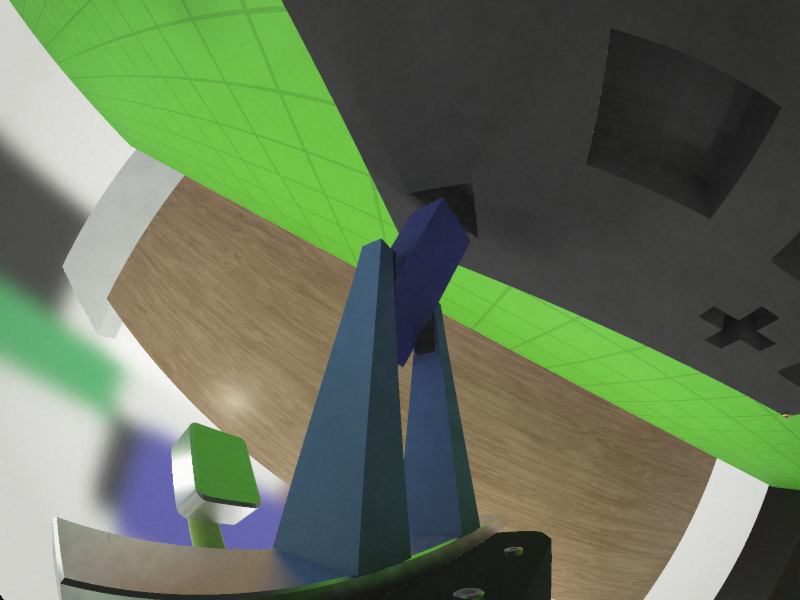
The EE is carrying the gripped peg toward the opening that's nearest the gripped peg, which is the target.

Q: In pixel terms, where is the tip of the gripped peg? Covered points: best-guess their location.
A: [441, 217]
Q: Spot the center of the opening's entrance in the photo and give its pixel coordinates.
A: [451, 206]
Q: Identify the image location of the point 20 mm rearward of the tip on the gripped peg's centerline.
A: [413, 267]
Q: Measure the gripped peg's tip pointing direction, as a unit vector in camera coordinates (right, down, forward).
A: [0.48, -0.85, 0.20]
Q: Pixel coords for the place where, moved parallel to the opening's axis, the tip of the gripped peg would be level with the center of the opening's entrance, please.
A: [445, 211]
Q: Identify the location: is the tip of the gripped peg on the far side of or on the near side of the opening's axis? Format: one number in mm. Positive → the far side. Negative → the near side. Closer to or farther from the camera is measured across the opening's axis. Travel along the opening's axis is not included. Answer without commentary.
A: +4.5
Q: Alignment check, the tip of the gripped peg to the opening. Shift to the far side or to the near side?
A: near side
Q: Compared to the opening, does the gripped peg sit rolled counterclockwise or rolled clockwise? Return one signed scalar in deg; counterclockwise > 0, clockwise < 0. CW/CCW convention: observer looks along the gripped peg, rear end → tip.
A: +16
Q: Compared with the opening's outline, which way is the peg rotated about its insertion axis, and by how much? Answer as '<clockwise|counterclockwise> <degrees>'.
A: counterclockwise 16
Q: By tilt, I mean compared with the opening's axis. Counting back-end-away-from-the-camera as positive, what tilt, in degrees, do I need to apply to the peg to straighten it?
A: -2 degrees
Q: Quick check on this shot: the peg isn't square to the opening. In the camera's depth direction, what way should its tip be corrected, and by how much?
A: Away from the camera, 2°
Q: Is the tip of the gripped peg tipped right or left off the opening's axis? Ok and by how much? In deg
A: 1° left
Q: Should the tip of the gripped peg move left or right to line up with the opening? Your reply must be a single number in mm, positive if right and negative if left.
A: +1.0
